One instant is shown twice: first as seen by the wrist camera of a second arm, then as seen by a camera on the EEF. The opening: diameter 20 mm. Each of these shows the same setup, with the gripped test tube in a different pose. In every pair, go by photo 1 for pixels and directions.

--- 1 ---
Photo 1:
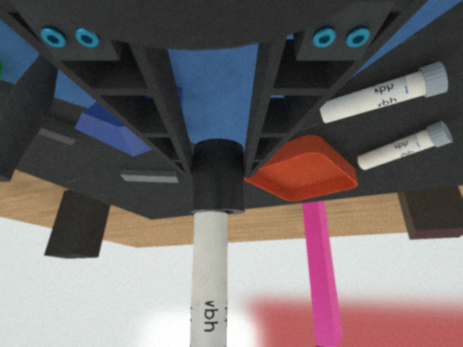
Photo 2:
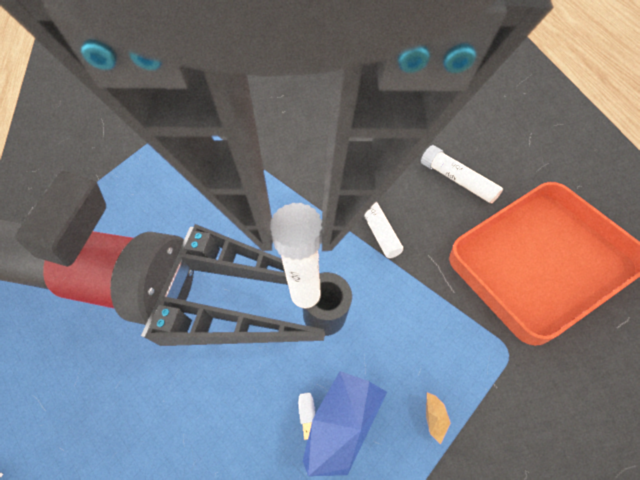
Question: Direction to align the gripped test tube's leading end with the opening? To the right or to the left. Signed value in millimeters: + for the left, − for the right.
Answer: -3.9

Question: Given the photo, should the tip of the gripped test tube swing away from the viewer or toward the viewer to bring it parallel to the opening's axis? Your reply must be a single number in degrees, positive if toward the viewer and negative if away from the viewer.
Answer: 3
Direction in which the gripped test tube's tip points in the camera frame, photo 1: [0.01, -0.95, 0.32]

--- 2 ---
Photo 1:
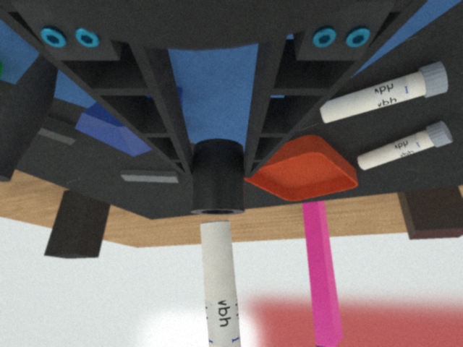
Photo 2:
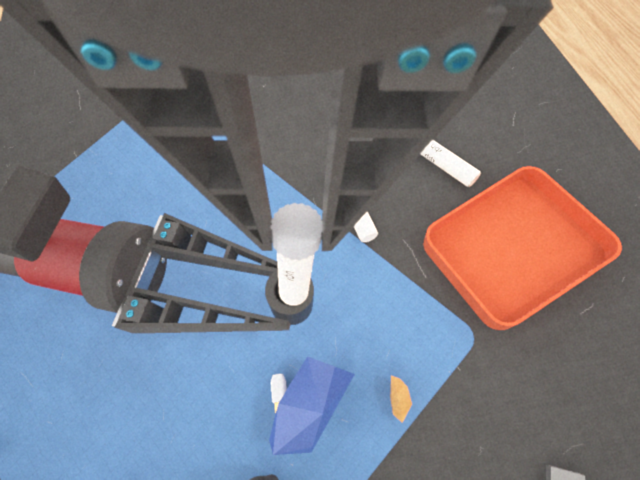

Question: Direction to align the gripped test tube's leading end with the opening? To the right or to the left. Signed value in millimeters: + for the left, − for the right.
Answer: -1.8

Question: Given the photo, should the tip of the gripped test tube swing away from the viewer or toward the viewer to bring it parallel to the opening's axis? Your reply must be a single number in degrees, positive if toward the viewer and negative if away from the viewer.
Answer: -1
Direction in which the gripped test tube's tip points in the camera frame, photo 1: [-0.09, -0.97, 0.25]

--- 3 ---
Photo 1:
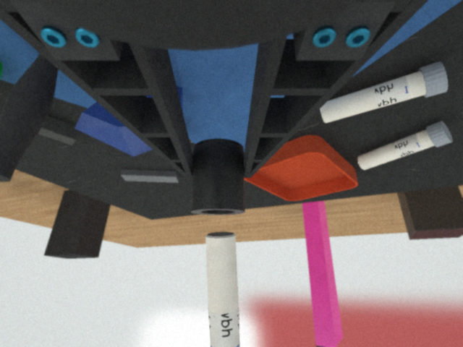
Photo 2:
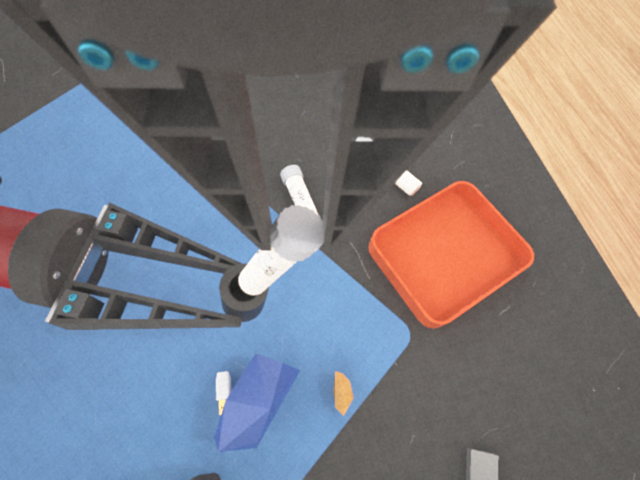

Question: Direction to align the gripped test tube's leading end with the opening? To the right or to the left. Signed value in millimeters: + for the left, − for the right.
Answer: 1.6

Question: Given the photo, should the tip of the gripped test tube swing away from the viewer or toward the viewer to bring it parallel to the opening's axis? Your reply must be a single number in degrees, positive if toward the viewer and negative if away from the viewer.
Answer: -11
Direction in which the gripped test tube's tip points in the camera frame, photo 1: [-0.04, -1.00, 0.08]

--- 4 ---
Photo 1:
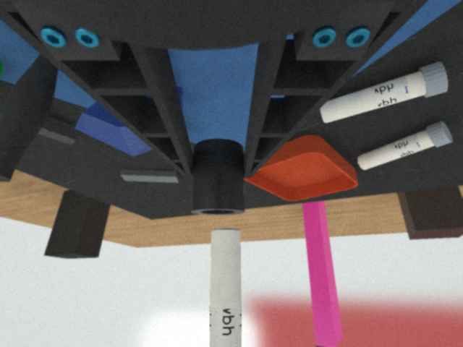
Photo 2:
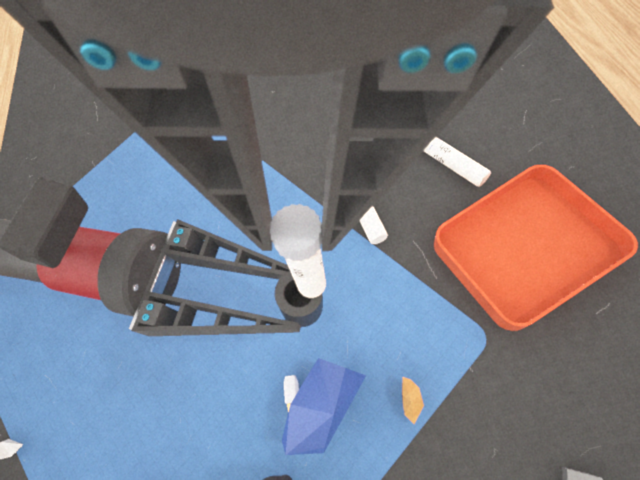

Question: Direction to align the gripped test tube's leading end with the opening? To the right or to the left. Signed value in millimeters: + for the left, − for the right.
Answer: 5.0

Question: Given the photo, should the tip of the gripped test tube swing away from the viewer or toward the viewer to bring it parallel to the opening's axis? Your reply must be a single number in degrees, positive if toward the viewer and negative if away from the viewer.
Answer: 3
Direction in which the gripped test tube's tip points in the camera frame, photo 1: [0.00, -0.95, 0.32]
